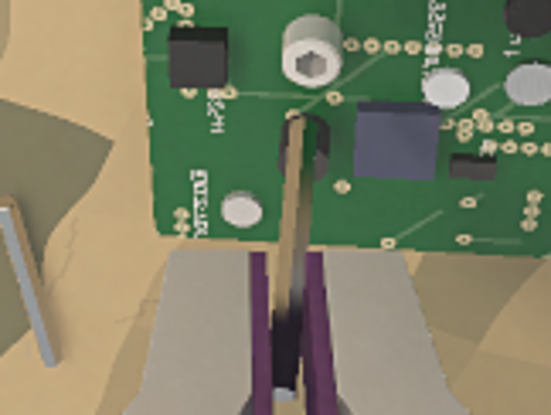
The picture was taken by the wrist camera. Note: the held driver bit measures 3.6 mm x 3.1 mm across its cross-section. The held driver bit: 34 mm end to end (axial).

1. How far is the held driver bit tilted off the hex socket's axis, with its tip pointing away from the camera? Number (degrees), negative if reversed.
-11.0
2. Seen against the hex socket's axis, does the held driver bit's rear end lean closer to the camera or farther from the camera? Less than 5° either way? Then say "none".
farther
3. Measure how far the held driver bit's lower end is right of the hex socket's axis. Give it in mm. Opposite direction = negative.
-0.3
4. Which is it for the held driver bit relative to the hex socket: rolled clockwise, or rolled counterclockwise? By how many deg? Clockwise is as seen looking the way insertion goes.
Hard to tell from this view: probably between 27.0° clockwise and 7.0° counterclockwise. I'd look again from closer, or from another side.
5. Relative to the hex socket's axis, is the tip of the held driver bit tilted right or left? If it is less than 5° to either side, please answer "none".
none
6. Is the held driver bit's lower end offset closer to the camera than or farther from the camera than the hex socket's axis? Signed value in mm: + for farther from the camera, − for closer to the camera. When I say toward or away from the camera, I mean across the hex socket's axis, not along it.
-0.4
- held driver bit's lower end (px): (304, 125)
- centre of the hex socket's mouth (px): (311, 65)
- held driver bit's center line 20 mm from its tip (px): (291, 274)
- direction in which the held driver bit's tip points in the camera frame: [0.10, -0.78, 0.62]
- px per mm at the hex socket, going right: 8.4
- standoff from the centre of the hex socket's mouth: 11.7 mm
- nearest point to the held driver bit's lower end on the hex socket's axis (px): (306, 128)
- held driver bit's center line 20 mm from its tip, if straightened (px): (294, 250)
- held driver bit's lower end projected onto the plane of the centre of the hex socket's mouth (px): (309, 62)
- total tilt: 11.0°
